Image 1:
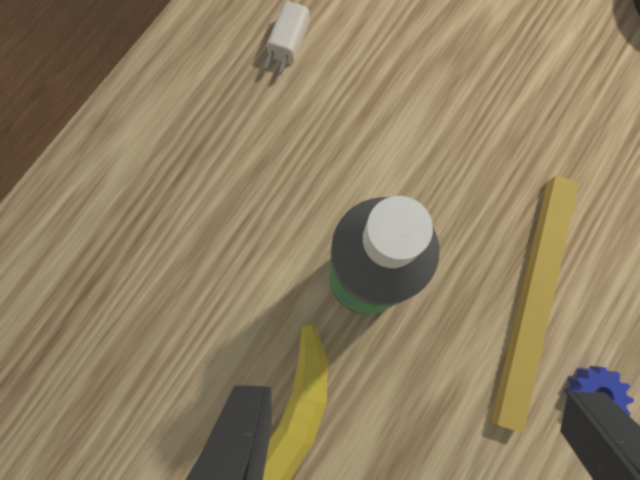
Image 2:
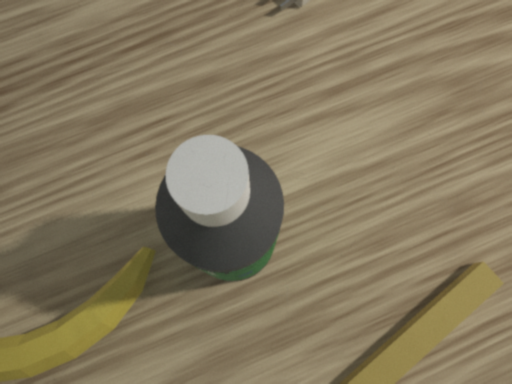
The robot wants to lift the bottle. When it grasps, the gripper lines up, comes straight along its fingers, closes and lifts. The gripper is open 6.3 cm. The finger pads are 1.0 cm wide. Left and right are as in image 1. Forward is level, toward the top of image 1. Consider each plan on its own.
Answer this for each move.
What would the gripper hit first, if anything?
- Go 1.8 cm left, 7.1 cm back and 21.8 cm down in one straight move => Nothing
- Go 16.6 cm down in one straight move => Nothing
